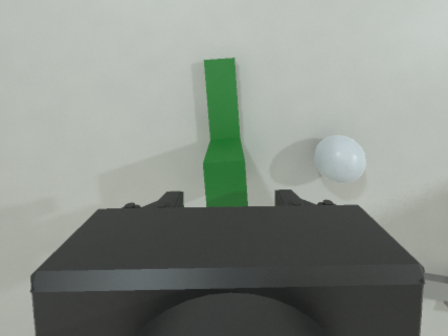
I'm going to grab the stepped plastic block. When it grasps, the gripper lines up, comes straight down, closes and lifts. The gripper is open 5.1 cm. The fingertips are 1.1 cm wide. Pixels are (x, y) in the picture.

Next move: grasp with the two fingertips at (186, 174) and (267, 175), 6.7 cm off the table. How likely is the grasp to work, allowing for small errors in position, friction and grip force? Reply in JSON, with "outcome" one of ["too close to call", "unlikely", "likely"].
{"outcome": "too close to call"}
